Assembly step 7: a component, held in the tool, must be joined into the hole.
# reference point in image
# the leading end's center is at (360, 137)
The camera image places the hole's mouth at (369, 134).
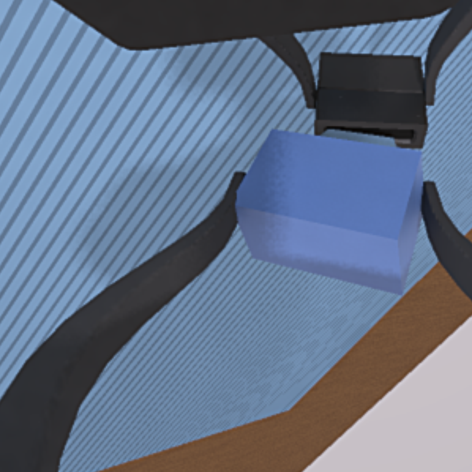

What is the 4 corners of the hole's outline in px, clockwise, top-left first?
(326, 127), (415, 131), (412, 142), (325, 138)
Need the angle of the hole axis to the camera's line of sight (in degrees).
52
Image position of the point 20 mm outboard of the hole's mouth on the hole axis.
(370, 180)
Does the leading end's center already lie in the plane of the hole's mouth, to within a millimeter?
no
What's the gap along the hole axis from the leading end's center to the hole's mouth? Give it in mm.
14 mm
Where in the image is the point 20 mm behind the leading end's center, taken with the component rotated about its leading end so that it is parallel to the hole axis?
(360, 188)
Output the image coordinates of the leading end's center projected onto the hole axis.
(370, 165)
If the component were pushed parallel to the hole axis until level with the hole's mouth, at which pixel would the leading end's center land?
(360, 105)
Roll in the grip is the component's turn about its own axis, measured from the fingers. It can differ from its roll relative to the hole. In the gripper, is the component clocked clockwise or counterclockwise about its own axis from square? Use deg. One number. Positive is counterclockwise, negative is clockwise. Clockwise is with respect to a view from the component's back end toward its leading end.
+10
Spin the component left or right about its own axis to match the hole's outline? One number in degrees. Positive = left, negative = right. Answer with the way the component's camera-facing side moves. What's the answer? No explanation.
-10
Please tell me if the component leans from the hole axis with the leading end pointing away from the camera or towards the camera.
away
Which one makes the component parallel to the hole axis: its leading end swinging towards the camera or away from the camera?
towards
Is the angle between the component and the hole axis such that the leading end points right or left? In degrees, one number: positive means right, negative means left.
+16
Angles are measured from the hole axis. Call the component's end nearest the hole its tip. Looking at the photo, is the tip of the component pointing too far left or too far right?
It's pointing too far right.
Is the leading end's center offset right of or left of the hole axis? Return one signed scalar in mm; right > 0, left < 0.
-3
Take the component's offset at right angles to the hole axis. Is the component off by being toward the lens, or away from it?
Toward the lens, 17 mm.
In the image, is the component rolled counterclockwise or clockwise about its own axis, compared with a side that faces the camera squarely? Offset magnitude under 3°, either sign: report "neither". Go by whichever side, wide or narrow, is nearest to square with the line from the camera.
counterclockwise
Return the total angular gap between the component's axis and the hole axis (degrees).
17
